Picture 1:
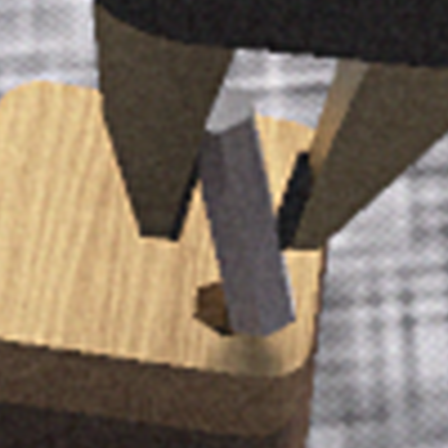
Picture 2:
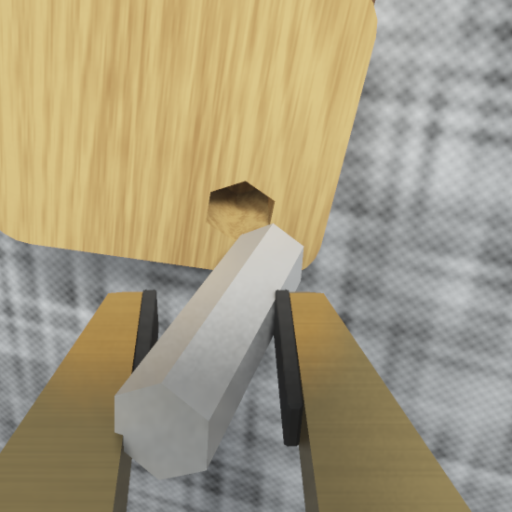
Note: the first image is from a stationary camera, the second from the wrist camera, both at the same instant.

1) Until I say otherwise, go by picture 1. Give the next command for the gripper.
Swing the held peg's back end 18° right and 10° towards the camera, pivoting on its tip. Roll it 7° clockwise, as seen from its back end. Move the held peg 6.5 mm left and 3.9 mm away from the camera. Then guide it straight in.
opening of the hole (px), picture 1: (227, 307)
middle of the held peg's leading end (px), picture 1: (263, 313)
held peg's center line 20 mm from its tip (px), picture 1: (244, 229)
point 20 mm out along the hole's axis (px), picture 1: (240, 242)
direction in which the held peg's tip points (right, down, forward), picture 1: [0.09, 0.73, 0.68]
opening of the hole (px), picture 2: (239, 211)
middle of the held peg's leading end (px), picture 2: (270, 257)
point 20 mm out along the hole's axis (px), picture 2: (236, 287)
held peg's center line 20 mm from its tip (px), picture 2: (235, 313)
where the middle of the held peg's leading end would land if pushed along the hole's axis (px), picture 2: (270, 236)
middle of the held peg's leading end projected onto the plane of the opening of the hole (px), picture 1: (259, 332)
